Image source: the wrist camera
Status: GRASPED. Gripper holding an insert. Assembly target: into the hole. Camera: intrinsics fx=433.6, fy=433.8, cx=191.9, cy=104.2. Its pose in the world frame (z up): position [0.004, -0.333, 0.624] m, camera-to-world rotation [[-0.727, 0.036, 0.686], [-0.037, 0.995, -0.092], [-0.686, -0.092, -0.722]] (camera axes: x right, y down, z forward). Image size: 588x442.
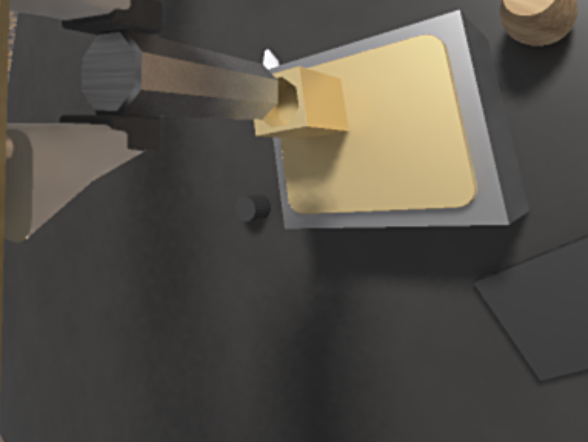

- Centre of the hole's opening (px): (276, 102)
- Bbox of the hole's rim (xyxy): [255, 77, 298, 126]
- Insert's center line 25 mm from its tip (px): (223, 88)
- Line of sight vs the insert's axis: 28 degrees
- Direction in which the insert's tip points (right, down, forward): [0.59, 0.04, 0.81]
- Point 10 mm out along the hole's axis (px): (266, 100)
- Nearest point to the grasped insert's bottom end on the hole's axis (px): (220, 92)
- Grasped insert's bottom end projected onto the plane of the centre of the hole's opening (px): (308, 102)
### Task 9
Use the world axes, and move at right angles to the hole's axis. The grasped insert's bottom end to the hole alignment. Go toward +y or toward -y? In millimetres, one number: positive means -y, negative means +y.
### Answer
+1.2
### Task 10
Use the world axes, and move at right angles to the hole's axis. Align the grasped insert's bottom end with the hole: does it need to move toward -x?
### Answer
No
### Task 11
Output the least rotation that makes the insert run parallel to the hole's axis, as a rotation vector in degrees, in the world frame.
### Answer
[3, 7, 0]
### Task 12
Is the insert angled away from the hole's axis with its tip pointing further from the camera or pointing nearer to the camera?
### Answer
Further
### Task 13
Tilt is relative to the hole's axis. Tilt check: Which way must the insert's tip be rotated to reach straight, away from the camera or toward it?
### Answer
The tip must be rotated 8° toward the camera.
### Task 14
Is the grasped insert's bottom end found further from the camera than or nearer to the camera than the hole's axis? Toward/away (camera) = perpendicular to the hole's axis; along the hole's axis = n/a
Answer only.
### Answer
Nearer
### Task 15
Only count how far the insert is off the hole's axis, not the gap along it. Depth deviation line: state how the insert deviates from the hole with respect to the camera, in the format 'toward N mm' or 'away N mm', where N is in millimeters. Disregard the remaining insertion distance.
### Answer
toward 19.0 mm
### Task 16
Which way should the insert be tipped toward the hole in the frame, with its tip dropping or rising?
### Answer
dropping
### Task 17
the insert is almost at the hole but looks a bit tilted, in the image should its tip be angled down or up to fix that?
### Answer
its tip should be angled down.
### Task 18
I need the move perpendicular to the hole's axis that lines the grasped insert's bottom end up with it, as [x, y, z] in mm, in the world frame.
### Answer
[19.1, -1.2, 0.0]
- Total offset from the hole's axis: 19.2 mm
